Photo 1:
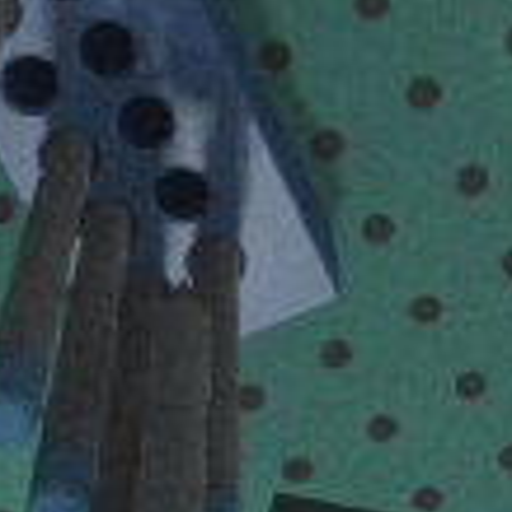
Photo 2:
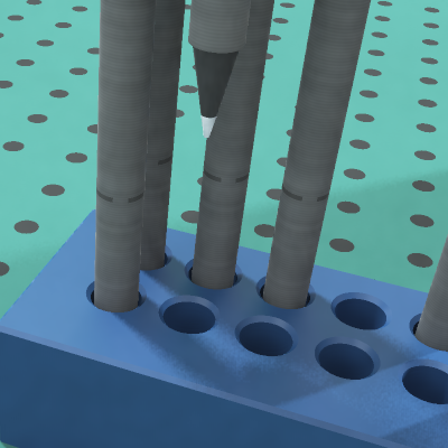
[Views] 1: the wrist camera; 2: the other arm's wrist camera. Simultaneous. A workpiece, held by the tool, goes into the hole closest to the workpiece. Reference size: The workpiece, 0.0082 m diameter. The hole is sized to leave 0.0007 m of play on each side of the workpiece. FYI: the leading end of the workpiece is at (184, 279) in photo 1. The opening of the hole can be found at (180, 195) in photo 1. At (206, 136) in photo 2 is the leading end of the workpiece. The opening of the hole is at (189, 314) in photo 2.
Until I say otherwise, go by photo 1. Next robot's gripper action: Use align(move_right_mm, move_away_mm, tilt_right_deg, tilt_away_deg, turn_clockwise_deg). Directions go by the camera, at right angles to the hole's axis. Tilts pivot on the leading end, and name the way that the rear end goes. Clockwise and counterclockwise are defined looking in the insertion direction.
align(-1.5, 0.8, 0, 0, 0)
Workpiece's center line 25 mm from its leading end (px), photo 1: (179, 354)
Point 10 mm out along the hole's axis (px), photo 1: (179, 217)
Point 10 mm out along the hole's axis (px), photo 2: (194, 268)
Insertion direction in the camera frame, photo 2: [-0.05, 0.78, 0.63]
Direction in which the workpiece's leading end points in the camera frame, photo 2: [-0.05, 0.78, 0.63]
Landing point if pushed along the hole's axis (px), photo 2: (186, 319)
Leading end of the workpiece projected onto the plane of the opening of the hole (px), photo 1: (189, 191)
